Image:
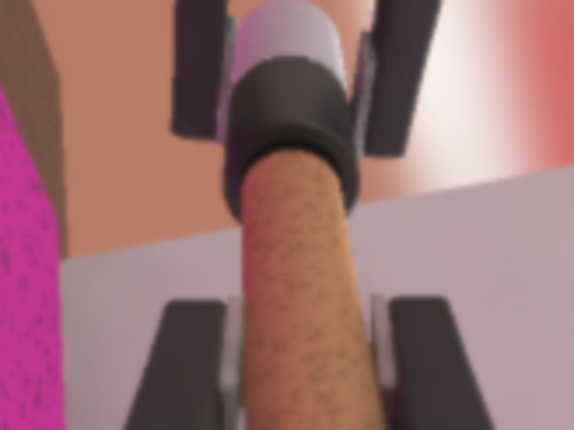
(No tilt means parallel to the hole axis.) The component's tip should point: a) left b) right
b

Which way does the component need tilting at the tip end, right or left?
Right
